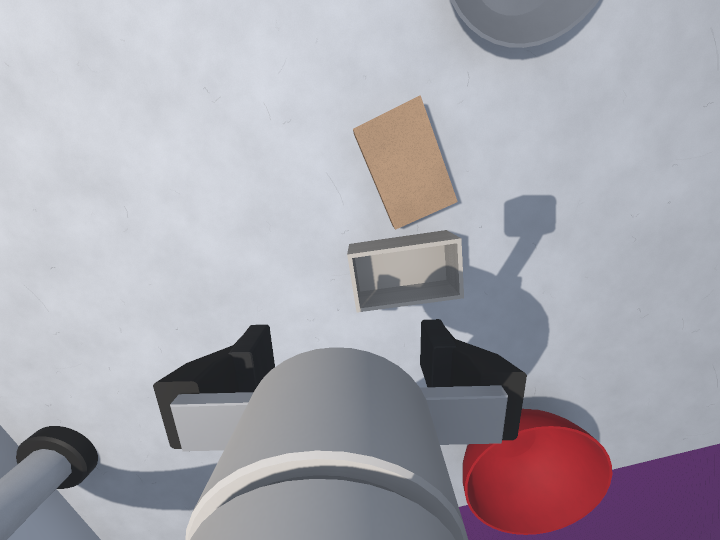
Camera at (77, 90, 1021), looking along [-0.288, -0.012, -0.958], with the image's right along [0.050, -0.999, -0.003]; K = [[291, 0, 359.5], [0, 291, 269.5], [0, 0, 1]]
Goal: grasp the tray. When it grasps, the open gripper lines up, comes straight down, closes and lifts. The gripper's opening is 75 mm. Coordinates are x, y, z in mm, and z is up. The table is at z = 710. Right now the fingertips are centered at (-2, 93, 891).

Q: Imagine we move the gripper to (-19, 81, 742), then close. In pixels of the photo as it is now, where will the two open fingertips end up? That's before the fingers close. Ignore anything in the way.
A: (327, 282) and (401, 280)

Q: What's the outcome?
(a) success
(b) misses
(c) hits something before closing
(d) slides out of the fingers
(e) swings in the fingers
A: a

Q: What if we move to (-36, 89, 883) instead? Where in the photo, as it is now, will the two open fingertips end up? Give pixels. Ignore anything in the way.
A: (285, 393) and (418, 389)

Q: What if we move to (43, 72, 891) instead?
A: (314, 263) and (476, 258)

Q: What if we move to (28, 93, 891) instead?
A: (270, 292) and (427, 287)

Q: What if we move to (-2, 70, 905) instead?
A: (314, 365) and (476, 360)

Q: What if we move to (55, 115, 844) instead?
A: (255, 221) and (378, 217)

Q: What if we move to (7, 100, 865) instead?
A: (272, 309) and (400, 305)

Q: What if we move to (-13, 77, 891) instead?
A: (304, 367) and (448, 363)

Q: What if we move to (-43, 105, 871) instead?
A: (264, 386) and (386, 383)
